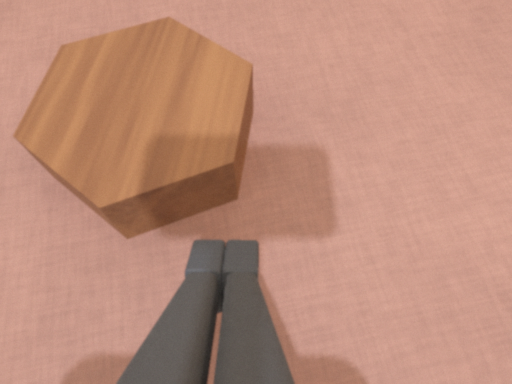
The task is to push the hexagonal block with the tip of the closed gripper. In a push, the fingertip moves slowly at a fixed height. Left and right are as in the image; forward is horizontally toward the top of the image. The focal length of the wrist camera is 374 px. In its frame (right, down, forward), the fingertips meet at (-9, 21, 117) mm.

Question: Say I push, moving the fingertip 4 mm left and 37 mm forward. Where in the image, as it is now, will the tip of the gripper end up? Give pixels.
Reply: (218, 159)

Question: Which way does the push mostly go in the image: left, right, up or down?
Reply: up

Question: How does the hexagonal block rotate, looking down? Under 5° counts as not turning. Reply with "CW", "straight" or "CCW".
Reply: CCW

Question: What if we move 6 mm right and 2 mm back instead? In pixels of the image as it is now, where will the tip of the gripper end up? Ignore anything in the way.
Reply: (245, 265)

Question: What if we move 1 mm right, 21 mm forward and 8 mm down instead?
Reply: (233, 210)

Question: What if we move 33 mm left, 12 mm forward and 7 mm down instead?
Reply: (132, 233)
